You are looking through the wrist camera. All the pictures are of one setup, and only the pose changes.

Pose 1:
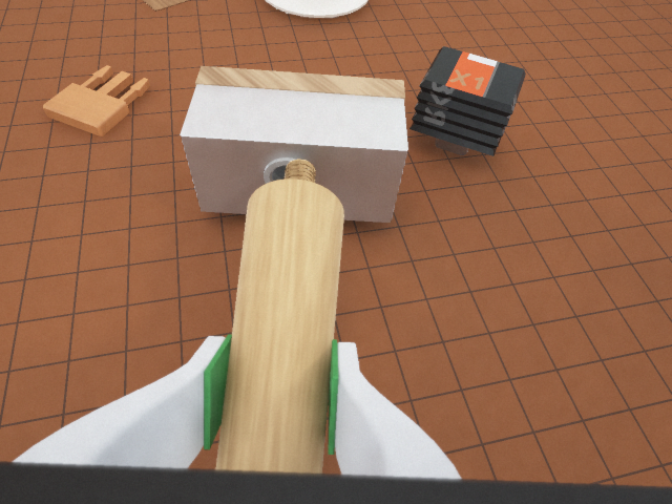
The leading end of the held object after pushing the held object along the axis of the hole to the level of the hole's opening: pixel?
[301, 162]
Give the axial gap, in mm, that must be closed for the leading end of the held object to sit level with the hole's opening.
3.4 mm

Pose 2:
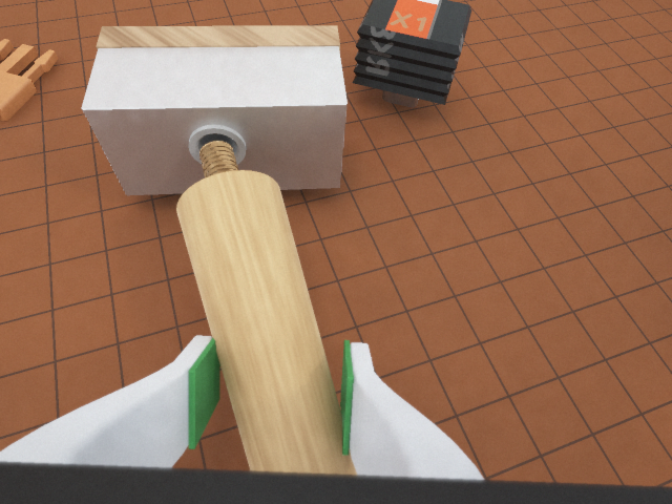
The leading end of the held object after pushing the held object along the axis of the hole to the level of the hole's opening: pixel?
[216, 144]
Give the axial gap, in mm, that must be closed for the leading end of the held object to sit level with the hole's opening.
2.8 mm
